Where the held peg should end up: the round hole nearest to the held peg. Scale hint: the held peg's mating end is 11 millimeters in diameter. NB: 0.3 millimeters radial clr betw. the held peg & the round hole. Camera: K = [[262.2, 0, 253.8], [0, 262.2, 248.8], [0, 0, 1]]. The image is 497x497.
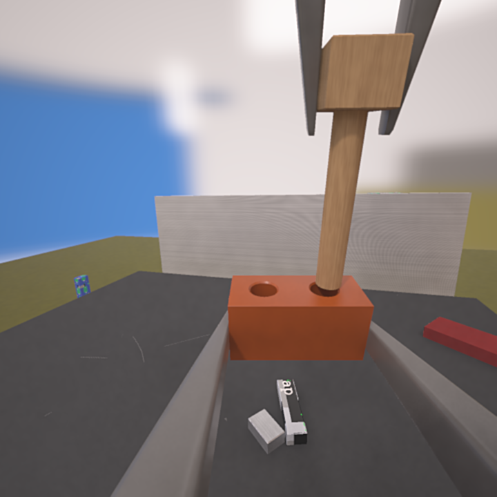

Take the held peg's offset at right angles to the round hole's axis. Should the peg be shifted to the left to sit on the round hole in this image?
Yes
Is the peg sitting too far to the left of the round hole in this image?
No
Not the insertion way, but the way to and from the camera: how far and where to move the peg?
3.6 mm closer to the camera
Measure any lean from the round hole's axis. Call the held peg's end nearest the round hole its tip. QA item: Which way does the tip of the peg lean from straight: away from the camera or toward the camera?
The tip leans 3° away from the camera.
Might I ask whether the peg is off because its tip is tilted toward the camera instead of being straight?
No
